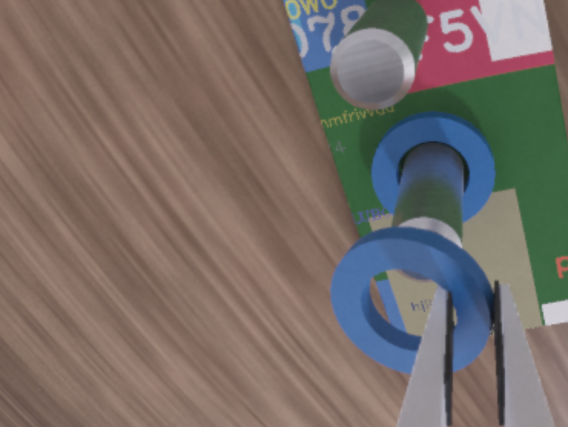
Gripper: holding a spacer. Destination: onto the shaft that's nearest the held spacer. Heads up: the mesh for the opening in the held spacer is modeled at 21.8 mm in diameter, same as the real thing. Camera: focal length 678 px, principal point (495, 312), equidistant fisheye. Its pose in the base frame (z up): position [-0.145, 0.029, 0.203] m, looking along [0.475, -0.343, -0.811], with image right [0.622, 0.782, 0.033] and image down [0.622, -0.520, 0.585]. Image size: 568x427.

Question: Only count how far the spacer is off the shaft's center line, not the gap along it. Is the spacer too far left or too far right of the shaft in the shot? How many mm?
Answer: Left, 0.9 mm
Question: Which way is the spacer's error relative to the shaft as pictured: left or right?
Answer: Left
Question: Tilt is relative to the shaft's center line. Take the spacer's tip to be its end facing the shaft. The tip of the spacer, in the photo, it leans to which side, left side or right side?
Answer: right
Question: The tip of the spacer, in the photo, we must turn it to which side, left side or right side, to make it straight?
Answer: left
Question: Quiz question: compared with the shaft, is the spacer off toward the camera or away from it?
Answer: Away from it
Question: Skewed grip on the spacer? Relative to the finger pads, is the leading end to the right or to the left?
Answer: right
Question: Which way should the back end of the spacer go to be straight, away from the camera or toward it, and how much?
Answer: Toward the camera, 3 degrees.
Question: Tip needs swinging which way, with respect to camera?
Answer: Away from the camera.
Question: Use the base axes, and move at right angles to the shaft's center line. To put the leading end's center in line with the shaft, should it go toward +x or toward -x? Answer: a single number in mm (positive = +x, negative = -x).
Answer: -1.4
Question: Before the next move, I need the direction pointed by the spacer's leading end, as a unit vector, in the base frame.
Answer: [0.14, 0.20, -0.97]
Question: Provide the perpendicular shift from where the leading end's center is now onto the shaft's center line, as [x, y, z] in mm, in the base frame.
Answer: [-1.4, 2.8, 0.0]
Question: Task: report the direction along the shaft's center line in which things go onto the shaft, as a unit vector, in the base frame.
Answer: [0.00, 0.00, -1.00]
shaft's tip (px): (424, 255)
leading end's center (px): (415, 297)
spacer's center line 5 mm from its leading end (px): (408, 310)
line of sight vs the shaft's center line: 31 deg
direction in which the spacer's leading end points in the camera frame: [0.21, -0.59, 0.78]
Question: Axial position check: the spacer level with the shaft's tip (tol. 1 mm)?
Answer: no
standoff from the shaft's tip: 13.5 mm
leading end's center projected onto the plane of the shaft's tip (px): (419, 265)
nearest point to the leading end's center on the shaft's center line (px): (420, 286)
